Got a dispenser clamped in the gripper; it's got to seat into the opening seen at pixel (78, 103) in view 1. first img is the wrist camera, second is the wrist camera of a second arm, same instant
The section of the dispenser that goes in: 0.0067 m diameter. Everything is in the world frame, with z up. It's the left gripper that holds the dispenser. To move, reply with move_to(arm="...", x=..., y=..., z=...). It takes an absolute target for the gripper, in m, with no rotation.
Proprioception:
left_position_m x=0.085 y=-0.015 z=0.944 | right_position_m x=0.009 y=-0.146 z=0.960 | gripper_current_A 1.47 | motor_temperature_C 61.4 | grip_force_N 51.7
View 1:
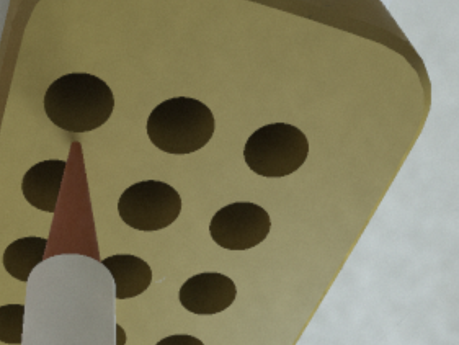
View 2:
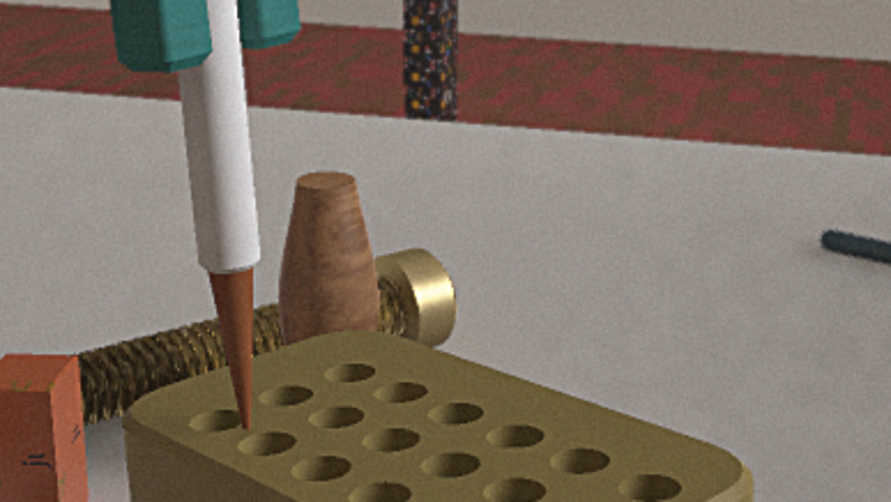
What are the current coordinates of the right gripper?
x=0.009 y=-0.146 z=0.960
